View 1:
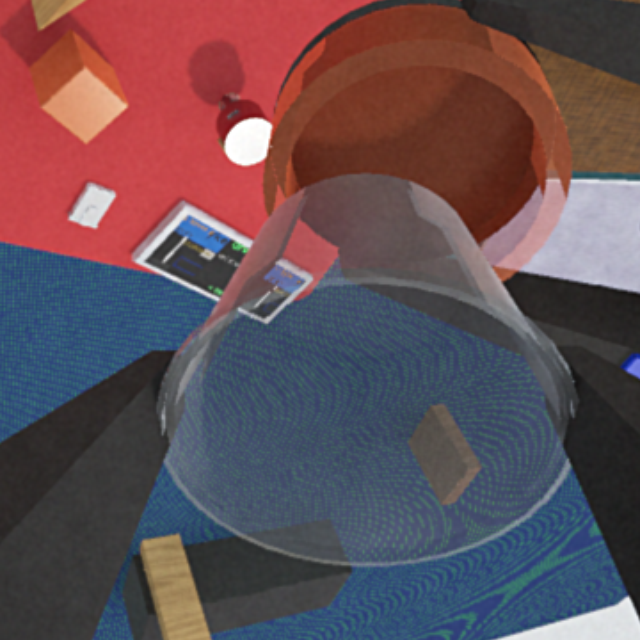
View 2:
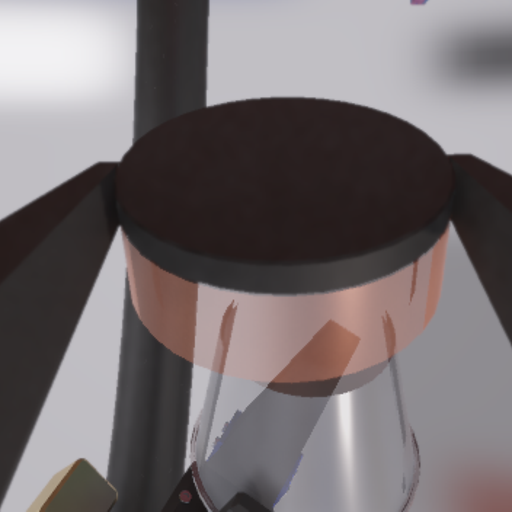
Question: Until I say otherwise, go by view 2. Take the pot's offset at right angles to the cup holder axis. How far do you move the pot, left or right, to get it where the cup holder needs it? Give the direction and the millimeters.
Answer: 5.4 mm left

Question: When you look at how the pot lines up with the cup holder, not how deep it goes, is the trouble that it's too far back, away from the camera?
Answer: Yes

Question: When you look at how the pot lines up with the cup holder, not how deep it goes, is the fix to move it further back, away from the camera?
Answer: No

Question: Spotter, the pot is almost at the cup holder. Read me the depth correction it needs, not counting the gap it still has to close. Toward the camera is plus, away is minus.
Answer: +9.5 mm
